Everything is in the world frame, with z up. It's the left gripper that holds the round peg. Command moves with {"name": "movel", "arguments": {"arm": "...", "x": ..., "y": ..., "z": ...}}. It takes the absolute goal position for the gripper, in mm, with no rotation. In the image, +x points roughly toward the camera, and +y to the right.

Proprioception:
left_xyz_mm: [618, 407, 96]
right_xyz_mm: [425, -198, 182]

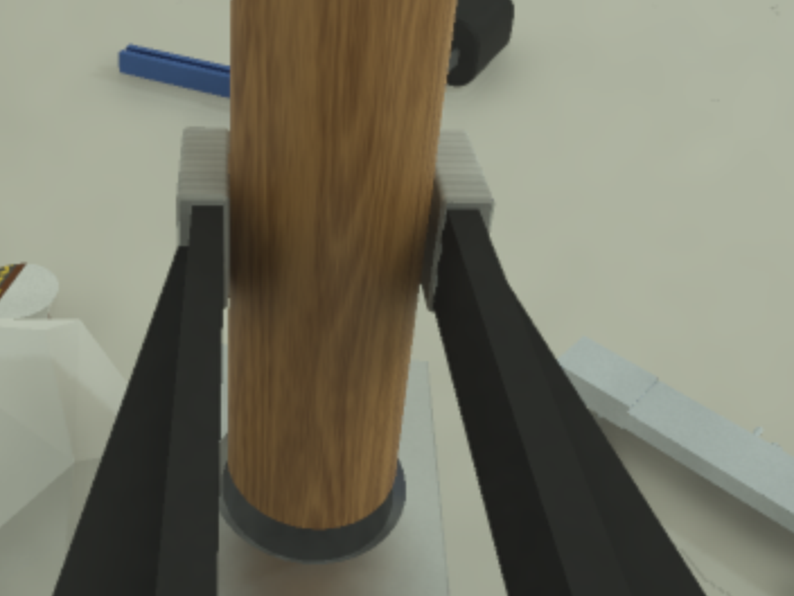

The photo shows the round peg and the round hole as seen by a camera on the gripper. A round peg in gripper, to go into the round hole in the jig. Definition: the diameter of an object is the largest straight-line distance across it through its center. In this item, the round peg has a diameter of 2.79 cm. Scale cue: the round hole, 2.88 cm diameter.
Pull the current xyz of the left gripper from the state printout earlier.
[618, 407, 96]
